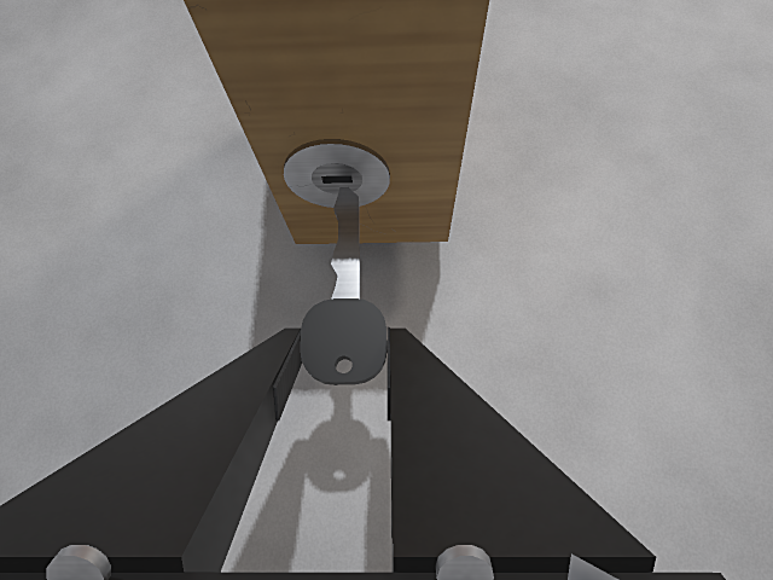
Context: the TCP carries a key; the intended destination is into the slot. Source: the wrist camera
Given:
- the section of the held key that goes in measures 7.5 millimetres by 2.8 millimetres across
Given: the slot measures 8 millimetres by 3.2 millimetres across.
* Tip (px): [344, 189]
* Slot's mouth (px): [337, 179]
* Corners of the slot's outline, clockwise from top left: [321, 176], [351, 175], [352, 182], [323, 183]
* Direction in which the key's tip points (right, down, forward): [-0.03, -0.94, 0.34]
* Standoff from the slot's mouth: 2.1 mm
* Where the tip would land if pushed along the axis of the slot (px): [344, 183]
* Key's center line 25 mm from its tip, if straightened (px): [341, 275]

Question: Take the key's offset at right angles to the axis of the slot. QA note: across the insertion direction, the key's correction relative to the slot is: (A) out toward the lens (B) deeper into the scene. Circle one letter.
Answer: A

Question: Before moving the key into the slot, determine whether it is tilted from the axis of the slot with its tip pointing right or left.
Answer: Left

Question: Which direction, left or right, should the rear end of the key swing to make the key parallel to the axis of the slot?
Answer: Left

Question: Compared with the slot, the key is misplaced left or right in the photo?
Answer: Right

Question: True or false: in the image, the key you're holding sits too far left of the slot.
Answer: False

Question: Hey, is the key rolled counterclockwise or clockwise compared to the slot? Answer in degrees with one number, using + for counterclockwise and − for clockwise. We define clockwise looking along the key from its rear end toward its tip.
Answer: -2
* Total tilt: 2 deg
